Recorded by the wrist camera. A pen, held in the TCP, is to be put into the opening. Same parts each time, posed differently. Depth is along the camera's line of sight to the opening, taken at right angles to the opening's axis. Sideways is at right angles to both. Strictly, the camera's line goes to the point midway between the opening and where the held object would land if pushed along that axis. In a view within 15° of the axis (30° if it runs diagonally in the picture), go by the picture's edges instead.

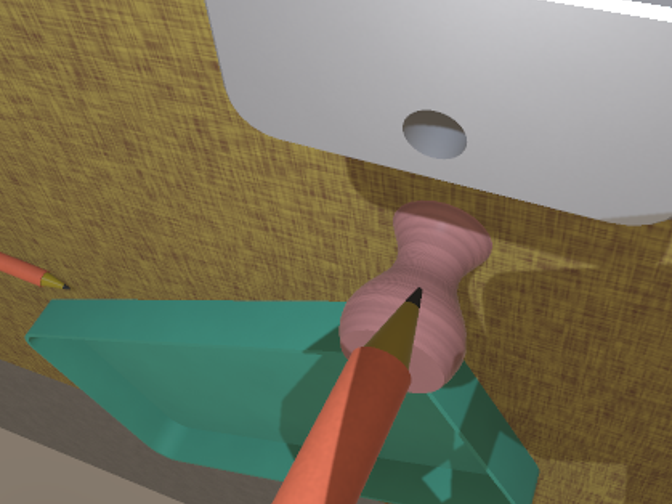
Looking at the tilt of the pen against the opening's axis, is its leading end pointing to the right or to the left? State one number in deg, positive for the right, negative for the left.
+4

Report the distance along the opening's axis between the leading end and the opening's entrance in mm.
26 mm

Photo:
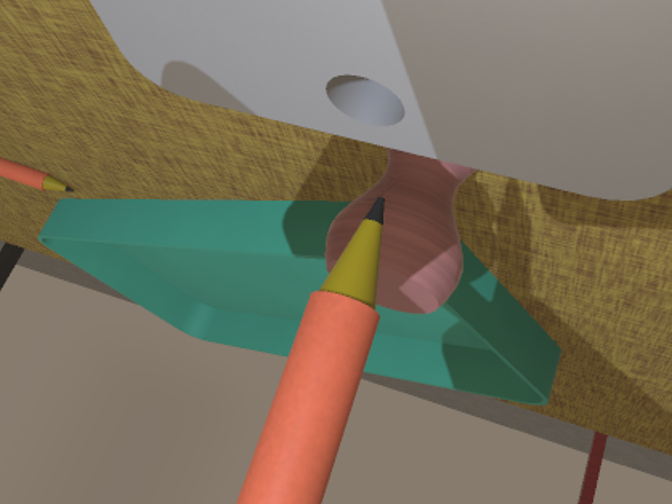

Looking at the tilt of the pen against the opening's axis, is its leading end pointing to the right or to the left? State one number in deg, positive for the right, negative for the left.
-2

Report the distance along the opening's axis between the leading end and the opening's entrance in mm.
11 mm

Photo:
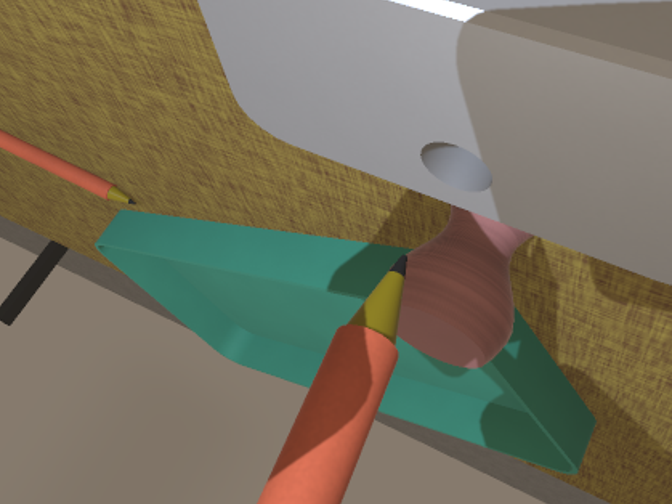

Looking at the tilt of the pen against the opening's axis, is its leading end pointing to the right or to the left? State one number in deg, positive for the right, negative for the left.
-4

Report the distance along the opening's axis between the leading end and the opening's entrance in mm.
13 mm

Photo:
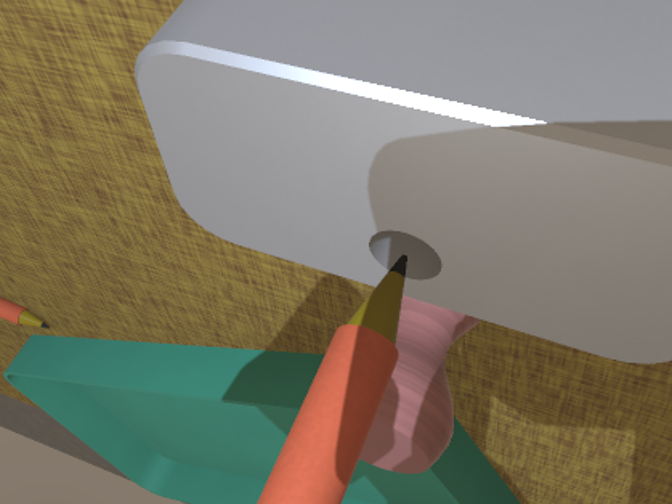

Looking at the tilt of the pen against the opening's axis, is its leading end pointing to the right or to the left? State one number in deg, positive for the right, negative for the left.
0

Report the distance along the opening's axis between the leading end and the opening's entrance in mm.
0 mm

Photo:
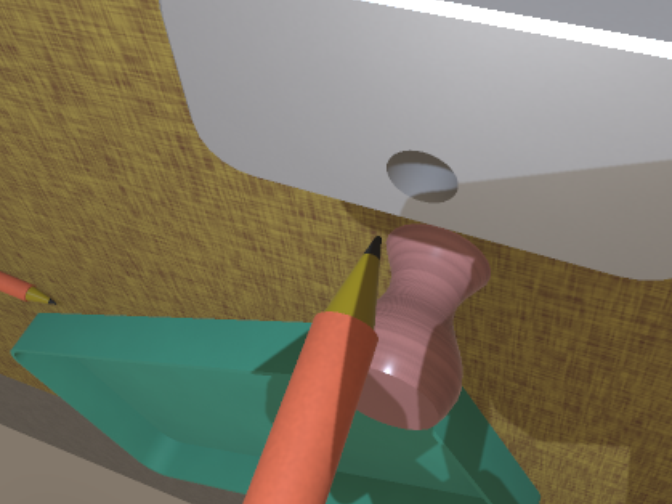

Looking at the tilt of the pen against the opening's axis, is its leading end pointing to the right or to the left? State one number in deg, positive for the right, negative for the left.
-4

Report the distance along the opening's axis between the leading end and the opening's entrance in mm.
11 mm

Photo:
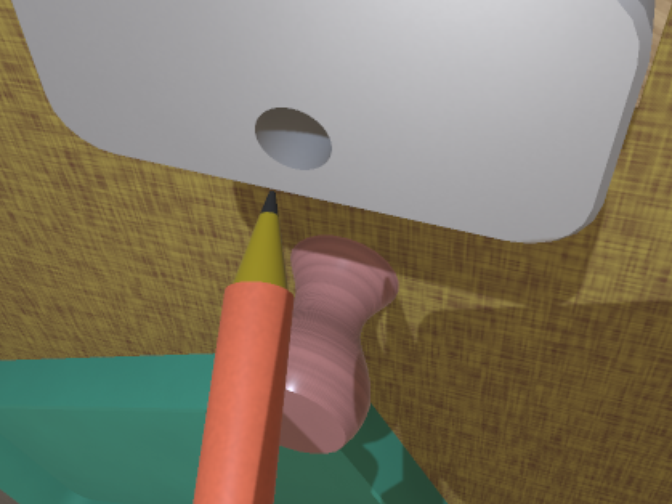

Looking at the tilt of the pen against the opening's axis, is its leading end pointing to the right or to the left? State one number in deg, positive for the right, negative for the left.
-18

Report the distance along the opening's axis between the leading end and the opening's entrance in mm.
4 mm

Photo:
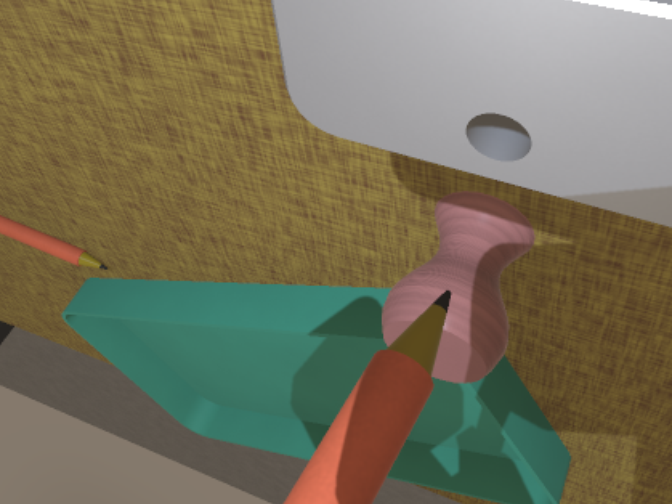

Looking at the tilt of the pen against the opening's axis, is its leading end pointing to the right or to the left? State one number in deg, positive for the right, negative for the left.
+6

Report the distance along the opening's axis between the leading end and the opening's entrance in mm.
31 mm

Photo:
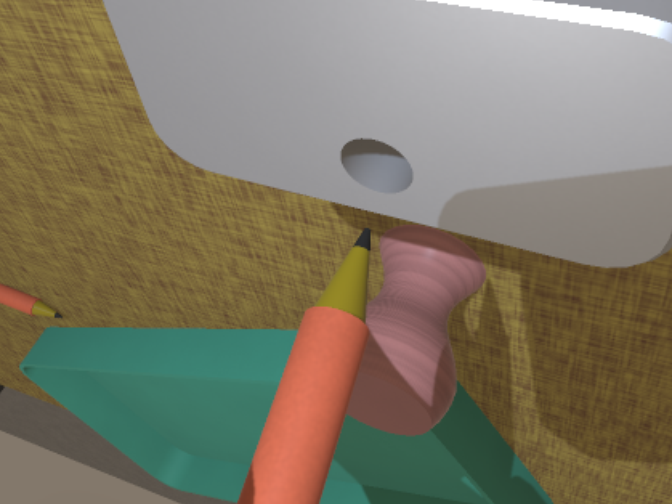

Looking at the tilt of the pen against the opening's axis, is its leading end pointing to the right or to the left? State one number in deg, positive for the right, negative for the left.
-6

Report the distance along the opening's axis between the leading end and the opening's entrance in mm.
7 mm
